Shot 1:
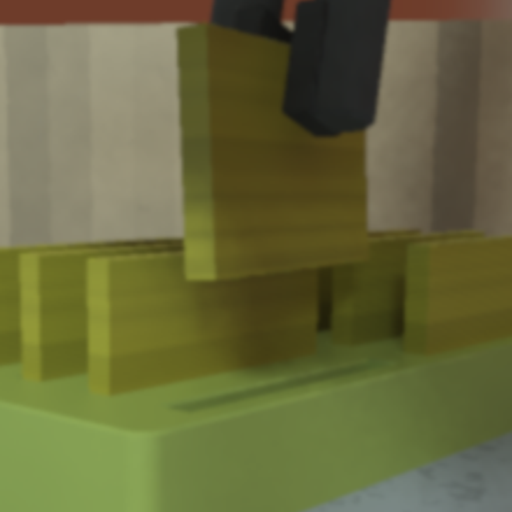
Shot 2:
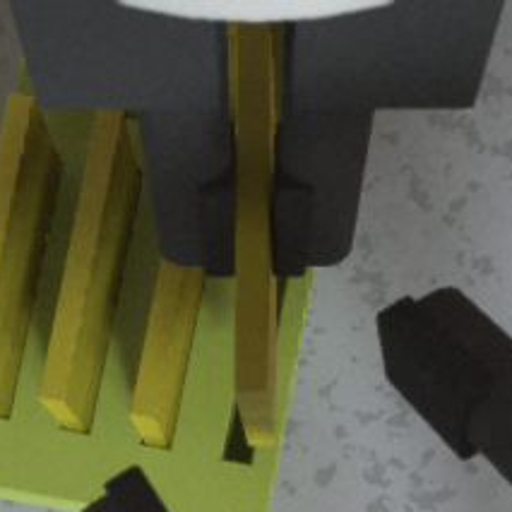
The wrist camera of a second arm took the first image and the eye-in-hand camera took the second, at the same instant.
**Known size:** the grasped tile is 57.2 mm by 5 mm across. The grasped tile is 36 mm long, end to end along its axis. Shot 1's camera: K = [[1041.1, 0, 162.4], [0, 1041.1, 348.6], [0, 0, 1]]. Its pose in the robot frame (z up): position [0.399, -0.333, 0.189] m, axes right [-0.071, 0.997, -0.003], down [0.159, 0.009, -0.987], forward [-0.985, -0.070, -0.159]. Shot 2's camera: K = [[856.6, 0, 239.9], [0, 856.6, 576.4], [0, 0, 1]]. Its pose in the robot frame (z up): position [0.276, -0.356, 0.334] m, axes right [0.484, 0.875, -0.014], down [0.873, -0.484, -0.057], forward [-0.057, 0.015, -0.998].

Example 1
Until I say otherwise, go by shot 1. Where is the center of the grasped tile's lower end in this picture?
[288, 269]
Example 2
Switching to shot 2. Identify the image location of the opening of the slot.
[262, 327]
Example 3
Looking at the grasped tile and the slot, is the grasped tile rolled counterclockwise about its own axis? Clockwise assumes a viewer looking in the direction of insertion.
yes
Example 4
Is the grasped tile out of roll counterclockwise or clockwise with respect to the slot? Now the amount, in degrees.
counterclockwise, 11°
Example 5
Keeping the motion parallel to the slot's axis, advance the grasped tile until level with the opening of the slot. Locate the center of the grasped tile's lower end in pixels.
[261, 333]
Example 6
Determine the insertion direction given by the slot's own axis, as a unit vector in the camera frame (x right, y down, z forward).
[0.01, 0.06, 1.00]
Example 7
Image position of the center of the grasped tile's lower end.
[263, 298]
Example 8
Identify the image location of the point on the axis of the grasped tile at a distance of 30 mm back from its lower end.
[254, 222]
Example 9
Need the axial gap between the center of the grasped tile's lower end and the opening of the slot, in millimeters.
19.5 mm
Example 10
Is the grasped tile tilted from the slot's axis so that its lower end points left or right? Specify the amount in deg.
right, 3°
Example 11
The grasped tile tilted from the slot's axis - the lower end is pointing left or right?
right
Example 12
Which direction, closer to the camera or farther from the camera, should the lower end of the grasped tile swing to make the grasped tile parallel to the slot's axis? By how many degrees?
farther, 1°
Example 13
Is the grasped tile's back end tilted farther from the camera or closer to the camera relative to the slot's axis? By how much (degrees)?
farther, 1°
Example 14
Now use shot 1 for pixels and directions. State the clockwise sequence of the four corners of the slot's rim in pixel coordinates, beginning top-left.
[159, 405], [368, 358], [396, 362], [189, 411]
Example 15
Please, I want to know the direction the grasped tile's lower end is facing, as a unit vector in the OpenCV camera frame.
[0.04, 0.99, 0.12]
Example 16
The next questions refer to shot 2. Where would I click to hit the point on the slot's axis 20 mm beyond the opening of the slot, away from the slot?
[263, 290]
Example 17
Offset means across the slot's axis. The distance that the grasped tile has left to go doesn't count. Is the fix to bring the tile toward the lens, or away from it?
Away from the lens, 1.3 mm.
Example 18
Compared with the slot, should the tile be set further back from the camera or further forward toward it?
Further back
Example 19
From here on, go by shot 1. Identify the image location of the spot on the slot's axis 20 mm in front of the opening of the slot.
[292, 266]
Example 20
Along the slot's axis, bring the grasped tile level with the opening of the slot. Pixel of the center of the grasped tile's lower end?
[286, 383]
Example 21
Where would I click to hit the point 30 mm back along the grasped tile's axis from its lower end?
[283, 87]
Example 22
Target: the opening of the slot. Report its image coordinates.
[290, 381]
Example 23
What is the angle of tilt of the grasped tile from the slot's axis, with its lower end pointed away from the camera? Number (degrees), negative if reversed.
-2
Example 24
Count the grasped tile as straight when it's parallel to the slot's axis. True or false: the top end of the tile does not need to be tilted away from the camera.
True
